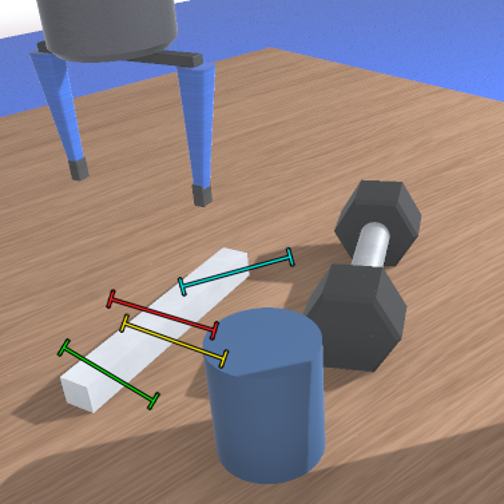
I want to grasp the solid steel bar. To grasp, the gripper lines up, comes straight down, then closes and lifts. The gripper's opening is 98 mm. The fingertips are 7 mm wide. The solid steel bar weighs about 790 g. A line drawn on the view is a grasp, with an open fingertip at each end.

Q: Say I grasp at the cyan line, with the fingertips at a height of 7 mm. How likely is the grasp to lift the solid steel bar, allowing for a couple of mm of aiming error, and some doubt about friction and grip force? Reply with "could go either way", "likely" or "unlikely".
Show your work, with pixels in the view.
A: Open fingertips: [182, 286] and [290, 256]
Way in: clear.
The fingers overlap it by 15 mm from their tips.
They meet a corner or a slope.
That's too steep for friction to hold.
Answer: unlikely
